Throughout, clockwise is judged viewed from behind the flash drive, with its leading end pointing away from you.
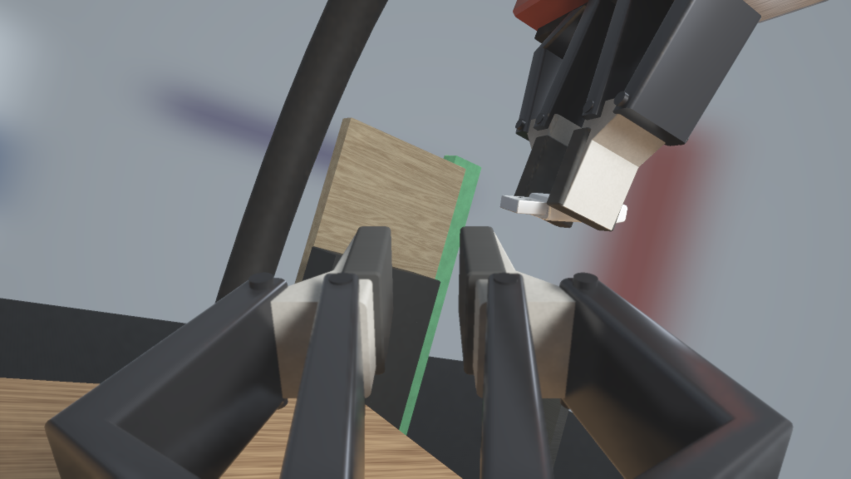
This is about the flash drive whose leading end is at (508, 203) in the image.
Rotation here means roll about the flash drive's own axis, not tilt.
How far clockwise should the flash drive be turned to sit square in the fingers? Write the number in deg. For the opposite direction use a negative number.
9
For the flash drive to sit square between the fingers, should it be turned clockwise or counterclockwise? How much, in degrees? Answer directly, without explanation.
clockwise, 9°
